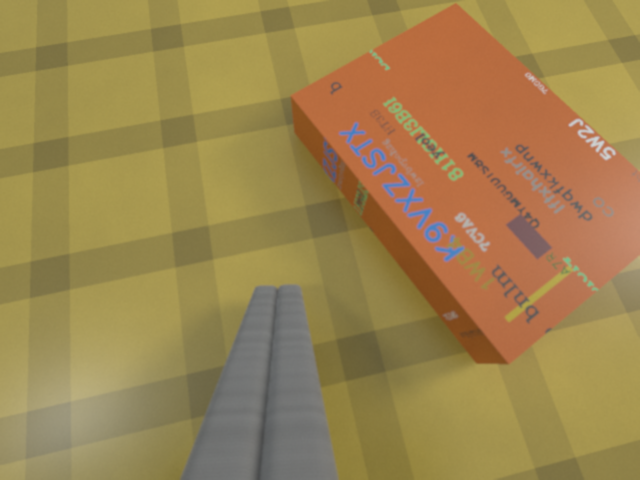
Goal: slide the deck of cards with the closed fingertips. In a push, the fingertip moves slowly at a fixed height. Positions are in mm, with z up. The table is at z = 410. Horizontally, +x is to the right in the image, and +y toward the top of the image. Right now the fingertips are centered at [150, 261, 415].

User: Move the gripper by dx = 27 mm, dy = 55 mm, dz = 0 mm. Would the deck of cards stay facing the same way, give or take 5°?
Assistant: No
